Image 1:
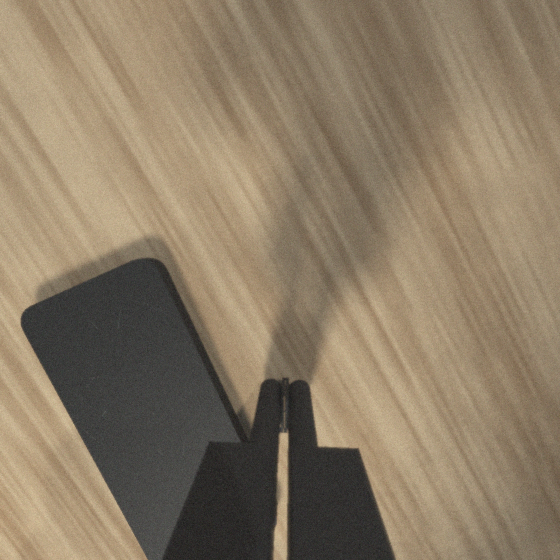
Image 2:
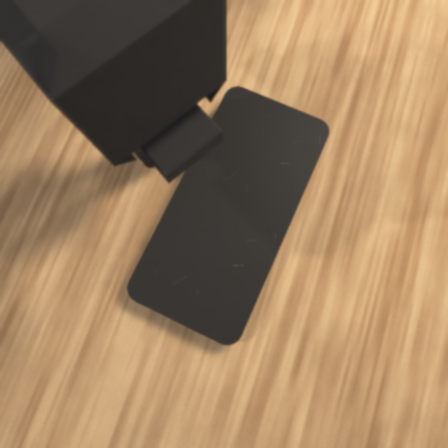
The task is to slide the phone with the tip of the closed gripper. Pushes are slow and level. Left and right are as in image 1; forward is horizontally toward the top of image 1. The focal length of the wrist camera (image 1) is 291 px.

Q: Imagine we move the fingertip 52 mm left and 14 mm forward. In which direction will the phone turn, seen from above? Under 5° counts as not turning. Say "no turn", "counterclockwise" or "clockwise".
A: counterclockwise
